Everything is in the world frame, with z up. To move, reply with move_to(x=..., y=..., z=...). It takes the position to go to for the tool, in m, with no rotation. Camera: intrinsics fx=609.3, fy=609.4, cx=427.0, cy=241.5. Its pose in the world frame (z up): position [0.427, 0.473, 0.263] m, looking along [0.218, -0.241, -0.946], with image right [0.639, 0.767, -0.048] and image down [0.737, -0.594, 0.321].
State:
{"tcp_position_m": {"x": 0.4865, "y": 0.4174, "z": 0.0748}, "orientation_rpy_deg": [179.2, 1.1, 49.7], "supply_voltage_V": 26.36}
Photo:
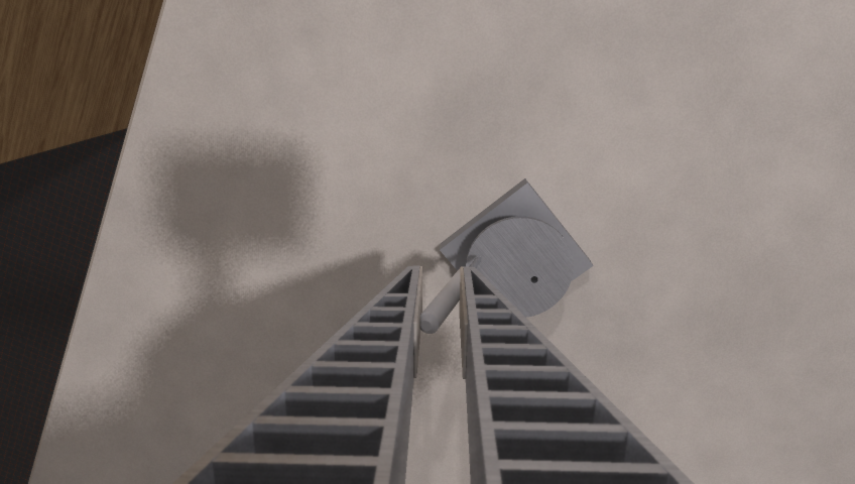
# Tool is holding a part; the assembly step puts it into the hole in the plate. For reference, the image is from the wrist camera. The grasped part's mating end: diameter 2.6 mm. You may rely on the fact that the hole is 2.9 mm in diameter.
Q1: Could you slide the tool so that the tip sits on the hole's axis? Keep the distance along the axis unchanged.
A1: move_to(x=0.5093, y=0.4270, z=0.0748)
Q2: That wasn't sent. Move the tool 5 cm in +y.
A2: move_to(x=0.4865, y=0.4674, z=0.0748)
